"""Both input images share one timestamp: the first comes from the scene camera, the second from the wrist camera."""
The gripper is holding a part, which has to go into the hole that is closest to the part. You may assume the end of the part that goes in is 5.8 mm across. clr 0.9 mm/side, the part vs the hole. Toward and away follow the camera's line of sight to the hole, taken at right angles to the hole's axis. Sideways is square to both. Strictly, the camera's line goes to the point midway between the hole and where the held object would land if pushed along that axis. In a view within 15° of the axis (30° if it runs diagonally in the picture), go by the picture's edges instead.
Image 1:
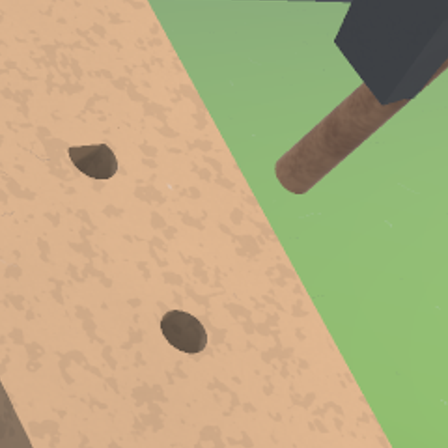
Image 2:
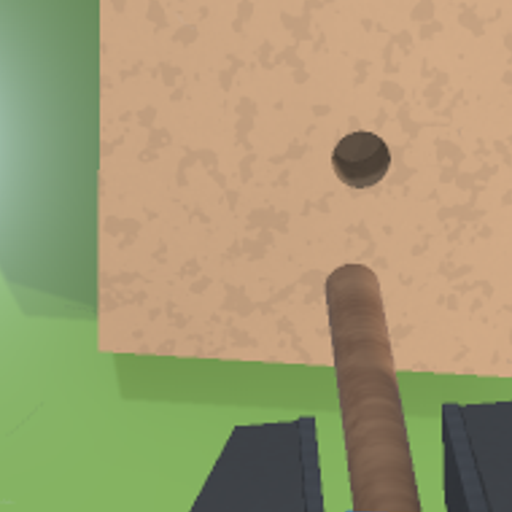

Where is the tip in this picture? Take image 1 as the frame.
(292, 175)
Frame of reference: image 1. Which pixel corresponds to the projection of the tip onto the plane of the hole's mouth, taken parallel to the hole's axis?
(163, 337)
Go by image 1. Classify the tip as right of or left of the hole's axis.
Left
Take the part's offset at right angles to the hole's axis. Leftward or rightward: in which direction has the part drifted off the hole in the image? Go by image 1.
Leftward
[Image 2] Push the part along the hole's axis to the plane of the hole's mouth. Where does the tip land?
(330, 161)
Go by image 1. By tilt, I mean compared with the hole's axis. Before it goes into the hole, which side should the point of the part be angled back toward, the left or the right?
It should be angled back toward the right.
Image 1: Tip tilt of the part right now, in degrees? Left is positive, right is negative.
+7°
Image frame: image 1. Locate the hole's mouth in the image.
(184, 331)
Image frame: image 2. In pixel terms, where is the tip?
(352, 287)
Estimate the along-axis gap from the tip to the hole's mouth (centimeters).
3.90 cm
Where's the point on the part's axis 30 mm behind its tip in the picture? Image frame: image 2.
(380, 468)
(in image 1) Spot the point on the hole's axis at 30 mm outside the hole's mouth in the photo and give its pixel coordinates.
(282, 209)
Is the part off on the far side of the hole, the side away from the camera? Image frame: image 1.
No
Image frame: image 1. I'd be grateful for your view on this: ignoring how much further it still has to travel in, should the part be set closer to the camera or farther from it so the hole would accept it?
farther
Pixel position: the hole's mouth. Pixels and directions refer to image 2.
(361, 160)
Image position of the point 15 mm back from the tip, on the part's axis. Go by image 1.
(356, 118)
